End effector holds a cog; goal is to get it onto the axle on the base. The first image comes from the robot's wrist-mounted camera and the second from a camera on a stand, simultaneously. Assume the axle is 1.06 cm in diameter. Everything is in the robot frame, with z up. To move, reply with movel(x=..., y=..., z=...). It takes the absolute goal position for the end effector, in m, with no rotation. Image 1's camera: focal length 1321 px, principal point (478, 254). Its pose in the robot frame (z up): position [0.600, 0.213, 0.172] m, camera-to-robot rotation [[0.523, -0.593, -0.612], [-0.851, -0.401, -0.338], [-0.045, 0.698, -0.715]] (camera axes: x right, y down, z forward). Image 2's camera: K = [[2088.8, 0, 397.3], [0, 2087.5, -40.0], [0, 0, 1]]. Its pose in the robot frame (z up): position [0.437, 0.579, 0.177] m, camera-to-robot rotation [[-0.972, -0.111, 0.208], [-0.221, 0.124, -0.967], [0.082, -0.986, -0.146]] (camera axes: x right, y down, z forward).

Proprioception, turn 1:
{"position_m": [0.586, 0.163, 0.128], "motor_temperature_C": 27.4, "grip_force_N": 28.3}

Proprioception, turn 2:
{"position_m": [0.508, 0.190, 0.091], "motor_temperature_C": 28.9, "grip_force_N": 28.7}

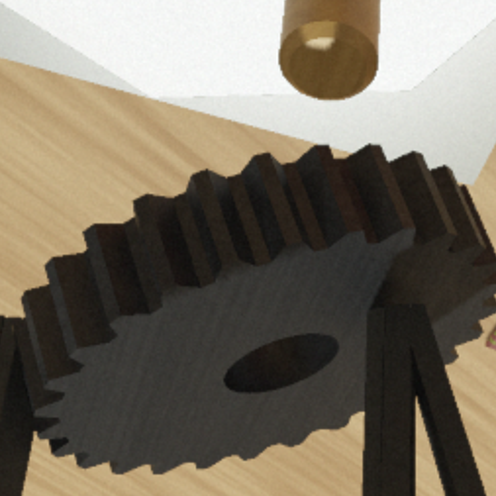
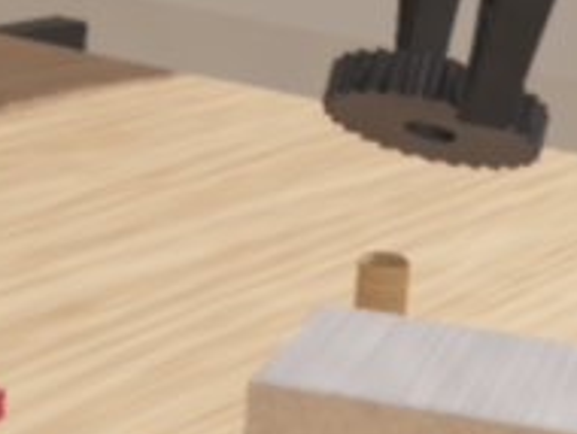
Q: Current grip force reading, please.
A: 28.7 N
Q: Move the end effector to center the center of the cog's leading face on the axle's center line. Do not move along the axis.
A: movel(x=0.515, y=0.187, z=0.091)
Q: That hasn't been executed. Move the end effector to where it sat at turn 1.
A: movel(x=0.586, y=0.163, z=0.128)
